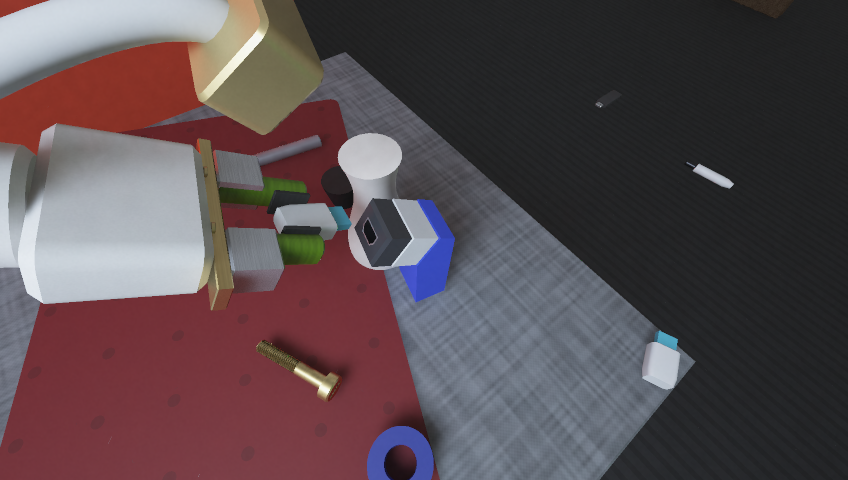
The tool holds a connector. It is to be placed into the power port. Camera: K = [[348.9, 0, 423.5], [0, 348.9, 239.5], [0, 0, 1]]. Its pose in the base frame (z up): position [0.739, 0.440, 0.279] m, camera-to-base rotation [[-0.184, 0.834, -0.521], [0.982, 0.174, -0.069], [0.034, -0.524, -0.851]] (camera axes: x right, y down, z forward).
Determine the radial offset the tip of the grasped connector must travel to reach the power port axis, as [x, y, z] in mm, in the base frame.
[10.0, 9.6, 3.1]
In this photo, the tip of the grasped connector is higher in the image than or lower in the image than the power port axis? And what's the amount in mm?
higher, 8 mm
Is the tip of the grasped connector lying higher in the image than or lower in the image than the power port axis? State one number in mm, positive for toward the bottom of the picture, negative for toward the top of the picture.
-8
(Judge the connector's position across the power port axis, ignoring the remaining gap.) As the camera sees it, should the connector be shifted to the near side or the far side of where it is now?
the near side
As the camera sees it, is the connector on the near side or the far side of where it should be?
the far side
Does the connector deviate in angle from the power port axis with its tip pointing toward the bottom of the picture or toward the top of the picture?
up
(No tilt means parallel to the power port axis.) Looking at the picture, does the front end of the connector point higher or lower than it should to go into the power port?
higher
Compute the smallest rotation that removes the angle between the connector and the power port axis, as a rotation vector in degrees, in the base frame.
[2, -4, -7]
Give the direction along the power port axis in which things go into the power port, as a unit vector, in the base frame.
[-0.50, 0.69, -0.53]
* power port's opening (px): [369, 232]
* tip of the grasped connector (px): [344, 219]
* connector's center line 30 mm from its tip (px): [298, 223]
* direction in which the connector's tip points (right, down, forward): [0.69, -0.13, 0.72]
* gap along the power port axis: 10 mm
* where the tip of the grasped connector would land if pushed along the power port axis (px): [359, 219]
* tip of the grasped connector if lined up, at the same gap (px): [354, 232]
